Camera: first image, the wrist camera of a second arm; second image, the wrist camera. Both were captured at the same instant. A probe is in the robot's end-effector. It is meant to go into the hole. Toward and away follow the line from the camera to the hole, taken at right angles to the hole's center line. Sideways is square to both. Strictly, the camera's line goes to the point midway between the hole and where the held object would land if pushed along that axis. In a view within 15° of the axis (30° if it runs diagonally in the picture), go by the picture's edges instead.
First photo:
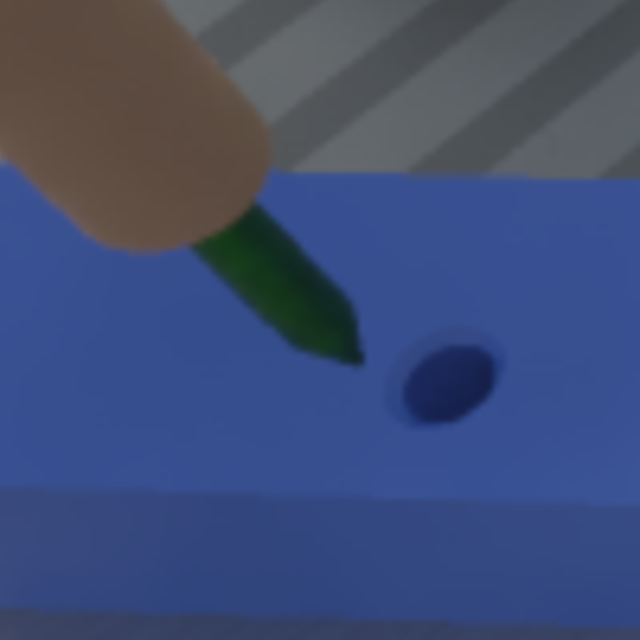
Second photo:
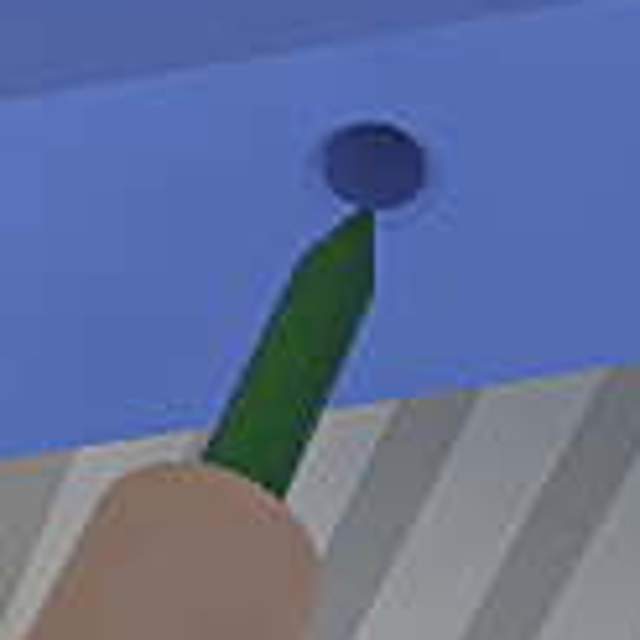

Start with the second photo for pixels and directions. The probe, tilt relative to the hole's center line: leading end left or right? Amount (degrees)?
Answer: Right, 9 degrees
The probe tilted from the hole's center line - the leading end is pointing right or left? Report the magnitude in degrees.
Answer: Right, 9 degrees
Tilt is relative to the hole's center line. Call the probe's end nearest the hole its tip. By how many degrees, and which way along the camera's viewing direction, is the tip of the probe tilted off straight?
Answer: 2° away from the camera
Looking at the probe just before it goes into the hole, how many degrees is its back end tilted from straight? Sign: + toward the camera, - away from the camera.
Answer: +2°
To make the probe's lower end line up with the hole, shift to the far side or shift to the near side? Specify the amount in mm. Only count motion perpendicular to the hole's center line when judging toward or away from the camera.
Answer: Far side, 4 mm
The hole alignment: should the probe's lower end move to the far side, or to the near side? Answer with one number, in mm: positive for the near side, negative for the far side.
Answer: -4
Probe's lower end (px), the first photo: x=359, y=363
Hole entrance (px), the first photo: x=443, y=377
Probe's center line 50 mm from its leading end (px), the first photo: x=28, y=22
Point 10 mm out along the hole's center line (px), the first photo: x=379, y=311
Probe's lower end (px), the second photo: x=368, y=208
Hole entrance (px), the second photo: x=372, y=176
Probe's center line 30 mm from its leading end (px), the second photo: x=213, y=540
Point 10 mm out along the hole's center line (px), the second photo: x=355, y=276
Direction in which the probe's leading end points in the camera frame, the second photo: [0.20, -0.39, 0.90]
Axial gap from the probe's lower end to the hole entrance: 8 mm
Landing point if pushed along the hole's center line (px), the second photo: x=381, y=132
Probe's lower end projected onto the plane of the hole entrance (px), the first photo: x=410, y=414
